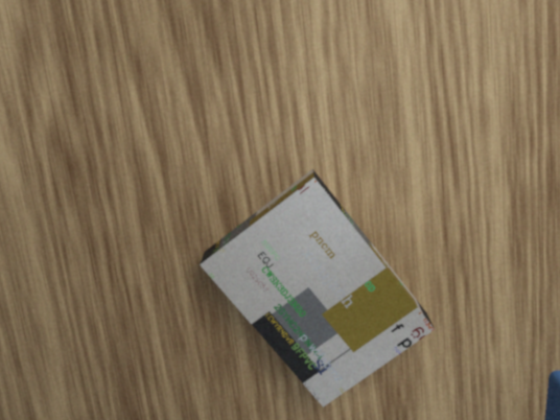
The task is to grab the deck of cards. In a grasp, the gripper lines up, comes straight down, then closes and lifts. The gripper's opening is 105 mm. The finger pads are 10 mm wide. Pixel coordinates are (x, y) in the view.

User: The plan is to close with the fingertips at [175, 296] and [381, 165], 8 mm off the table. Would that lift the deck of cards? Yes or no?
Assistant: Yes
